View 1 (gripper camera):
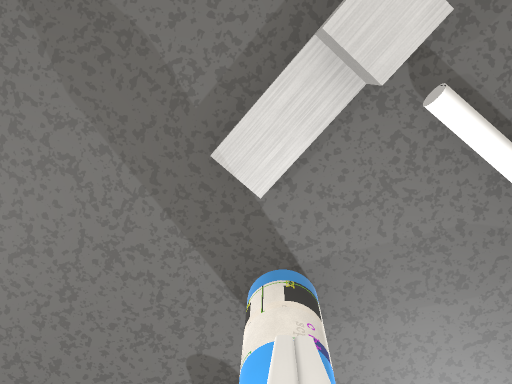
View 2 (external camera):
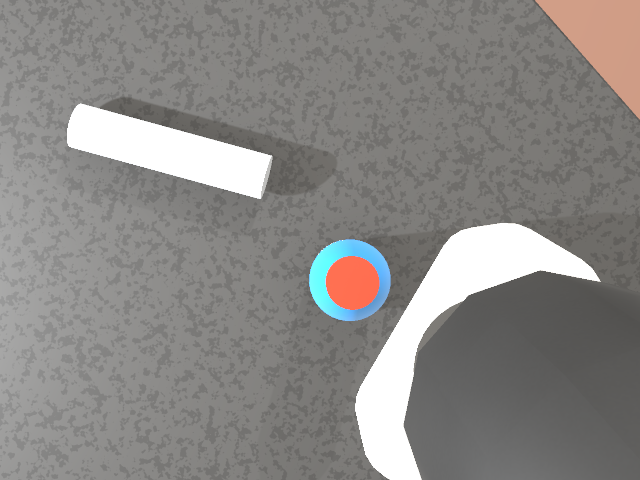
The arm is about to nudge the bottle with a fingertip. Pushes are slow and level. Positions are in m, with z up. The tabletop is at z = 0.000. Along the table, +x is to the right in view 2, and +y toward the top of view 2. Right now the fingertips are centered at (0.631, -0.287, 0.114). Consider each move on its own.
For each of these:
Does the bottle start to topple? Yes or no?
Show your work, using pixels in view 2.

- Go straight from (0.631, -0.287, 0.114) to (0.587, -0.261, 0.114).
Center of mass: (347, 278)
Path: (424, 324) to (341, 276)
The push is 0.114 m up, and the edge of the base is 0.023 m past the center of mass.
Tipping takes table friction over about 0.2, and most tables have more.
Answer: Yes

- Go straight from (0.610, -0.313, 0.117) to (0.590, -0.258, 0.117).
Center of mass: (347, 278)
Path: (384, 373) to (347, 270)
The push is 0.117 m up, and the edge of the base is 0.023 m past the center of mass.
Tipping takes table friction over about 0.2, and most tables have more.
Answer: Yes
